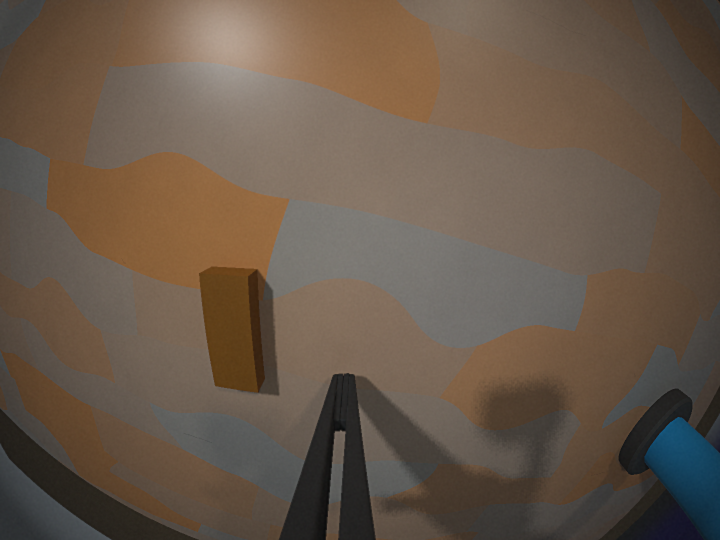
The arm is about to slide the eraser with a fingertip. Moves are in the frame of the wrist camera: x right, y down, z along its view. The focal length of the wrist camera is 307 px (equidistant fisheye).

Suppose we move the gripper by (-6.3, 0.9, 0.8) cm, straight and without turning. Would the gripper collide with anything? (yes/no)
yes
